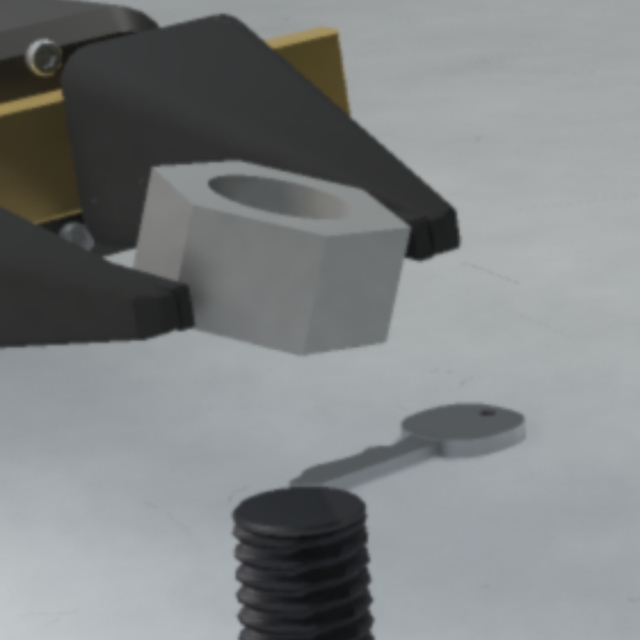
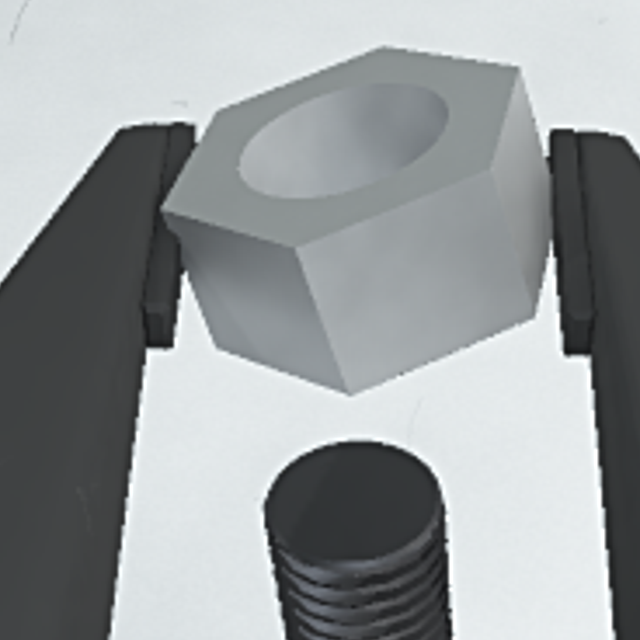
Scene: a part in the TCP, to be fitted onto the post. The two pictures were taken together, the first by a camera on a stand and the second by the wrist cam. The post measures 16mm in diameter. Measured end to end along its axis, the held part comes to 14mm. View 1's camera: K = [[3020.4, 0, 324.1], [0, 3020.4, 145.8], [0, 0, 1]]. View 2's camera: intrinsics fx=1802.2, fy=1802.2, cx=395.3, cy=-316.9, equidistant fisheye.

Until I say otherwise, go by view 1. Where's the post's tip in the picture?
(298, 506)
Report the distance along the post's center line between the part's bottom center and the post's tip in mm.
24.1 mm
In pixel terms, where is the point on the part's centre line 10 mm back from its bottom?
(274, 227)
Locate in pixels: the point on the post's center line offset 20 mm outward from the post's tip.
(288, 337)
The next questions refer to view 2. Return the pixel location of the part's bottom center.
(391, 281)
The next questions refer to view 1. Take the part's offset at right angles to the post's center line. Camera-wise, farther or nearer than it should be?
Nearer
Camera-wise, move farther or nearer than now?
Farther
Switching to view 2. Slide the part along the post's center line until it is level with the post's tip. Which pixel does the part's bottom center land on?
(408, 482)
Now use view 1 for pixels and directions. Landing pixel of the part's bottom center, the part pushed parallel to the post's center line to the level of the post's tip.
(270, 519)
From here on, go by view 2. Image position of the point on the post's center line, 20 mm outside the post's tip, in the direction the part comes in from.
(334, 336)
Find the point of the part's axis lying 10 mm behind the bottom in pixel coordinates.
(356, 177)
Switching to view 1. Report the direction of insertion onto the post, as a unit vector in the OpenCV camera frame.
[0.06, 0.98, 0.20]
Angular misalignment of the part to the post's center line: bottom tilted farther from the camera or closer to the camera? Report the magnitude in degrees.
farther, 1°
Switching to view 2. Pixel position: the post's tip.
(353, 499)
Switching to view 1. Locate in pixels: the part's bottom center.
(257, 313)
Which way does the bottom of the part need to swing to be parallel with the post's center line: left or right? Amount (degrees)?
right, 15°
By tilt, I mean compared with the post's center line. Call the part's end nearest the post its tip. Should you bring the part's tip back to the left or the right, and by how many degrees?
The right, 15°
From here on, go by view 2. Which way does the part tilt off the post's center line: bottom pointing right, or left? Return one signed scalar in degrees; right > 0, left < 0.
11
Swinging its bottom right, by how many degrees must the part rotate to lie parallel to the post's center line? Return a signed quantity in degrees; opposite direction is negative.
-11
